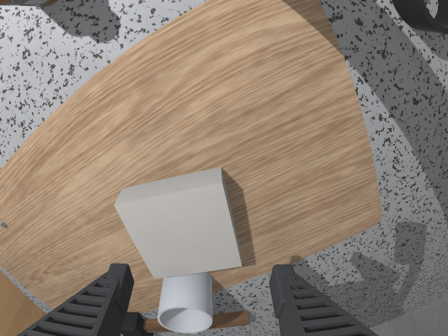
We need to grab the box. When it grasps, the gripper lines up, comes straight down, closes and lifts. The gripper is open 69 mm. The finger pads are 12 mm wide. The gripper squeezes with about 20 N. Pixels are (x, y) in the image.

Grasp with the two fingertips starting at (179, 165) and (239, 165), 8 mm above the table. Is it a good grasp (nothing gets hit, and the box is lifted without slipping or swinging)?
No
